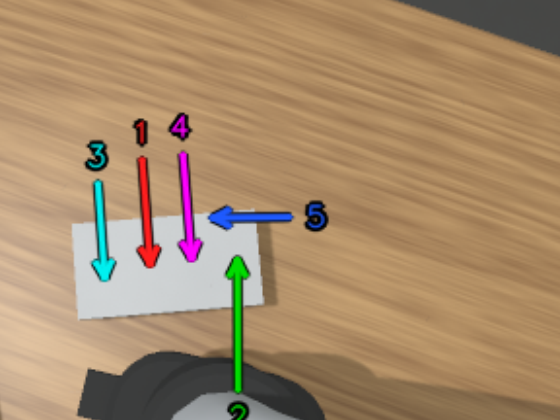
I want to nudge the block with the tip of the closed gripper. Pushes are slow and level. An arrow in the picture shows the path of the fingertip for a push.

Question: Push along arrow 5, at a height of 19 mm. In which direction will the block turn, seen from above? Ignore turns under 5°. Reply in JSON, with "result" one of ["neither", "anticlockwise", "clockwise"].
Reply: {"result": "anticlockwise"}
